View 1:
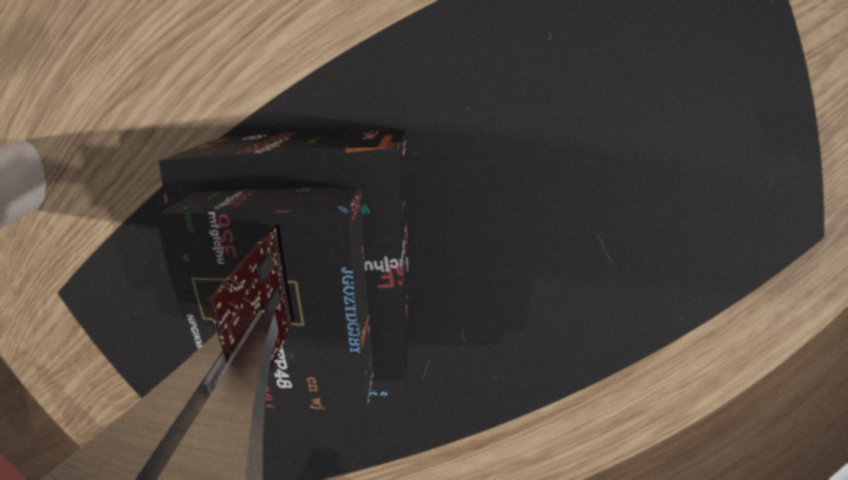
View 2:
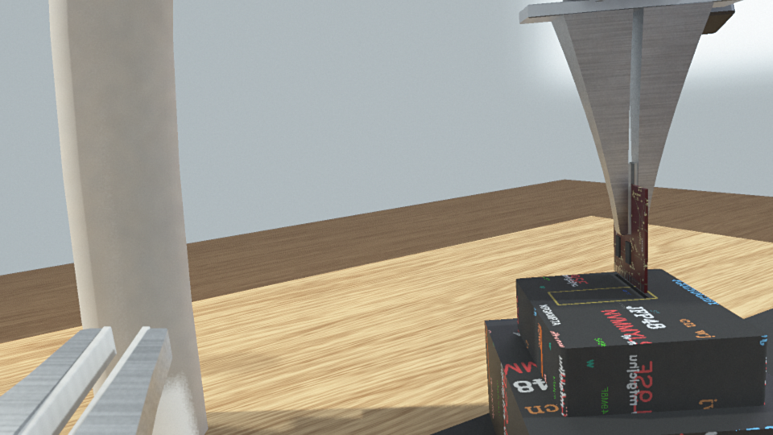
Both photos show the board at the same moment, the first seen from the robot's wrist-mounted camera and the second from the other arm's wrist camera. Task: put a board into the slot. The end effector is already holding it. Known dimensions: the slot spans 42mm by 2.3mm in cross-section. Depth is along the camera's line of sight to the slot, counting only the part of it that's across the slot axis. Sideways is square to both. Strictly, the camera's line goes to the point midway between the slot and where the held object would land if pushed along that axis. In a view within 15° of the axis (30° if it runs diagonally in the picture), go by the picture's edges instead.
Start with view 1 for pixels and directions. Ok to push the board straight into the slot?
Yes. It's lined up and straight, so slide it straight in.

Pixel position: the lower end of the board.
[281, 278]

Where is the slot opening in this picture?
[284, 276]

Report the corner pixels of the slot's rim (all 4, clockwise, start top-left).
[273, 224], [279, 224], [295, 322], [289, 321]

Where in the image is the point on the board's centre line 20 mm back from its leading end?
[264, 306]

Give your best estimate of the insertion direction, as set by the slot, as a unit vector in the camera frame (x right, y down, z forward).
[0.00, -0.38, 0.92]

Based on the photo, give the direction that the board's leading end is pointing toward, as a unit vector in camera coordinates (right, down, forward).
[0.00, -0.39, 0.92]

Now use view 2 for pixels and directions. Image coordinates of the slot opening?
[630, 285]

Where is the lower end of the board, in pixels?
[629, 281]

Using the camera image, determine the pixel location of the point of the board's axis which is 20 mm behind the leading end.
[629, 243]

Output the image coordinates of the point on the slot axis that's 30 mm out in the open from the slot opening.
[629, 228]

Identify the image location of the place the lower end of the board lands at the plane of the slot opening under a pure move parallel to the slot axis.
[629, 285]

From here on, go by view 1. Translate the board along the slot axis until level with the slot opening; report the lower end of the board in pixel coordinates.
[283, 276]
